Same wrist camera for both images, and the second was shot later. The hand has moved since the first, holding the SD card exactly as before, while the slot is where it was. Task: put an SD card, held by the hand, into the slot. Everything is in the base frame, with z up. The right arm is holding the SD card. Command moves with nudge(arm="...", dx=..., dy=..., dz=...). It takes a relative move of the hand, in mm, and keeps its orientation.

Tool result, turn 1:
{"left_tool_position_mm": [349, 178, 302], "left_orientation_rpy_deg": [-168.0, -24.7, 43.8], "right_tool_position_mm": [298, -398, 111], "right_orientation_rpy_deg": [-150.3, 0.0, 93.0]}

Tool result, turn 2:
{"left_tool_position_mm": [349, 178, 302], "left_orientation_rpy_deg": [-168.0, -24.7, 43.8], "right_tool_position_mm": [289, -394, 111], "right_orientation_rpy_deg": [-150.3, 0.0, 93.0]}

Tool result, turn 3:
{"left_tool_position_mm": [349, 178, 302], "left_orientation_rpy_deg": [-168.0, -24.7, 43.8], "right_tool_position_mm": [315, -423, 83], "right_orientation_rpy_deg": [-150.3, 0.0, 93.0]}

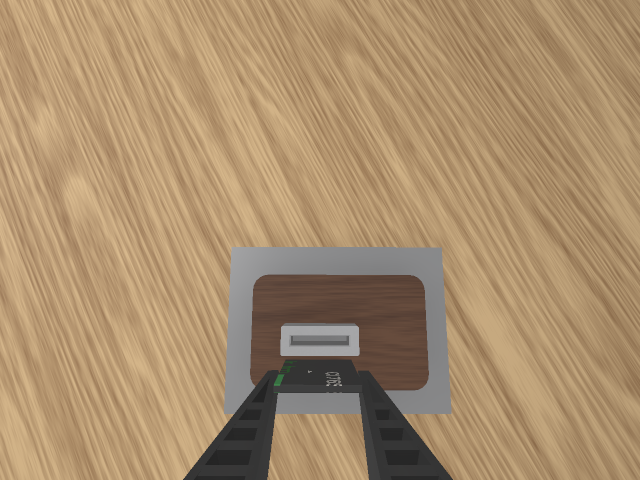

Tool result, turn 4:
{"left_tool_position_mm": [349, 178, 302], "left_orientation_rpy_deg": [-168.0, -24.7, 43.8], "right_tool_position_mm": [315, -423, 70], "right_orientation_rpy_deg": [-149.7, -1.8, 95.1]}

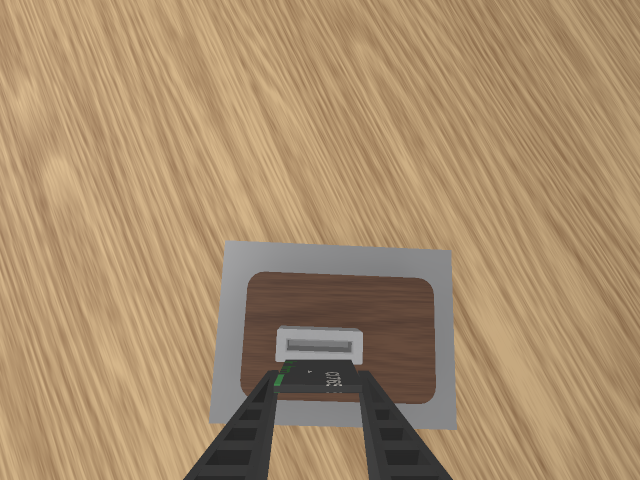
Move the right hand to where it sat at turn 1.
nudge(arm="right", dx=-17, dy=25, dz=41)
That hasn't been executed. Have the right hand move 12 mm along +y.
nudge(arm="right", dx=0, dy=12, dz=0)
